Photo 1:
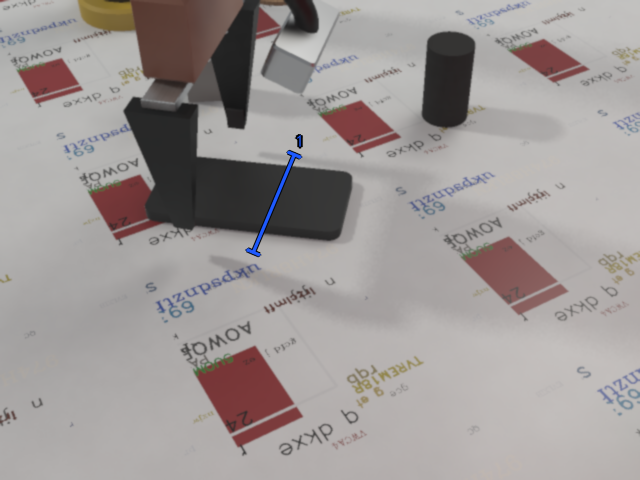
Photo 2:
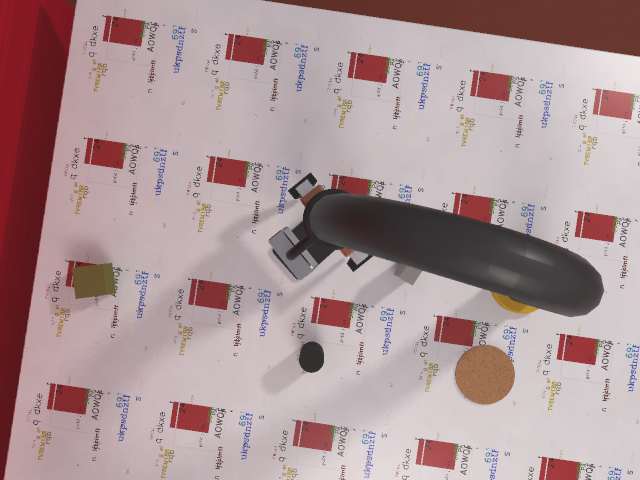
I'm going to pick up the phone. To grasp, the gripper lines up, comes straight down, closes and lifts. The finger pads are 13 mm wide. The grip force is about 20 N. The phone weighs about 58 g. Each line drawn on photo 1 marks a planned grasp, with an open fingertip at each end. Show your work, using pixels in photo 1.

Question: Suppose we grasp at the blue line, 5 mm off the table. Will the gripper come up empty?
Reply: Open fingertips: (253, 252) and (294, 154)
Way in: clear.
The fingers overlap it by 4 mm from their tips.
Width at the pads: 65 mm
Once gripped, the pads press on it head-on.
Weight: about 58 g
Center of mass: (250, 195), 18 mm horizontally from the middle of where it's gripped
The pads can hold that.
Answer: No.
